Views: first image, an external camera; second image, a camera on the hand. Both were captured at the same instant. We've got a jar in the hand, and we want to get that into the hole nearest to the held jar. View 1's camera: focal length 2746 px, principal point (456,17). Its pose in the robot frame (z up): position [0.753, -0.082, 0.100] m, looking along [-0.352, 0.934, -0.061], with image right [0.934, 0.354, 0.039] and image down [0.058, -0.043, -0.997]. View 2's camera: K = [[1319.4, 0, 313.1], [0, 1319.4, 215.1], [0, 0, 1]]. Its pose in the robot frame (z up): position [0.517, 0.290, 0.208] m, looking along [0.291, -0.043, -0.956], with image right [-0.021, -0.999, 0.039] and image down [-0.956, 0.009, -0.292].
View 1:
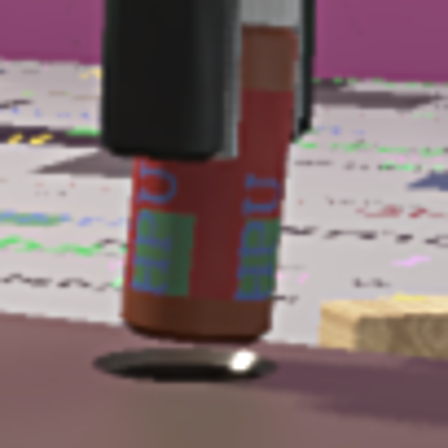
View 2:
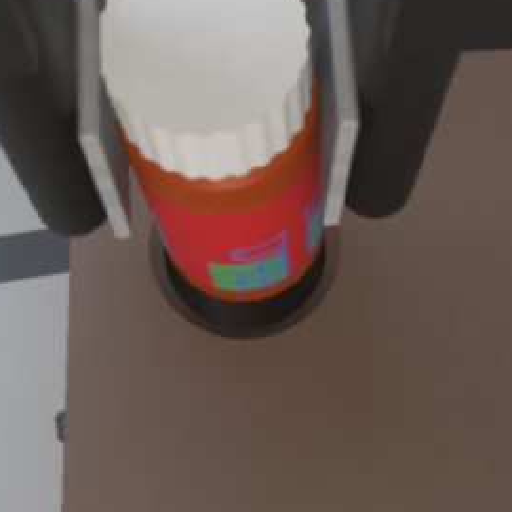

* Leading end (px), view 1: (194,335)
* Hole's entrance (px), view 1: (185,365)
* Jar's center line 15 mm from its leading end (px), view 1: (203,238)
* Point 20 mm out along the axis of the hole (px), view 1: (189,235)
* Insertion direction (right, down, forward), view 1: [-0.04, 1.00, 0.06]
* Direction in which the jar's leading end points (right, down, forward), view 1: [-0.10, 1.00, 0.02]
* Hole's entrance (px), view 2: (245,245)
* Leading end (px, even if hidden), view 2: (244,227)
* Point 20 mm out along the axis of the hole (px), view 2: (243,204)
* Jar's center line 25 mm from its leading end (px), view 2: (230,165)
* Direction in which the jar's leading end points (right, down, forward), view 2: [0.02, 0.33, 0.94]
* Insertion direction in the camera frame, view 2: [-0.04, 0.29, 0.96]
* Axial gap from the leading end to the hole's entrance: 4.7 mm
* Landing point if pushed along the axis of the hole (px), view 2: (245,236)
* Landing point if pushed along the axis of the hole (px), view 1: (193,365)
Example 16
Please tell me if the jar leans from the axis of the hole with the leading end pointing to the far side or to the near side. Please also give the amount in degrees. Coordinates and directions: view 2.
2° to the near side
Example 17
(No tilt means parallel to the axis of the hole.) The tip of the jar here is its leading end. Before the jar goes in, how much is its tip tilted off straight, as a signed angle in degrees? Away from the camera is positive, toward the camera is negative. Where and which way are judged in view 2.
-2°
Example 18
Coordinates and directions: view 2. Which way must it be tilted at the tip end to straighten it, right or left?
left
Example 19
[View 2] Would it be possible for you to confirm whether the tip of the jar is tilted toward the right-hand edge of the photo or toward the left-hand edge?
It is tilted toward the right-hand edge.
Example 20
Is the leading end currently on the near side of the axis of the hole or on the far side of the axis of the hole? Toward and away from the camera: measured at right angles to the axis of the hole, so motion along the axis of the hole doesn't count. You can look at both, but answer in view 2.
Far side
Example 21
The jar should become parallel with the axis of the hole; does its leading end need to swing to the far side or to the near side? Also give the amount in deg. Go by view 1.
2° to the far side
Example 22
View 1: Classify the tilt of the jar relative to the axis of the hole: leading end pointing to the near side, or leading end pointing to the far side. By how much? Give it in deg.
2° to the near side
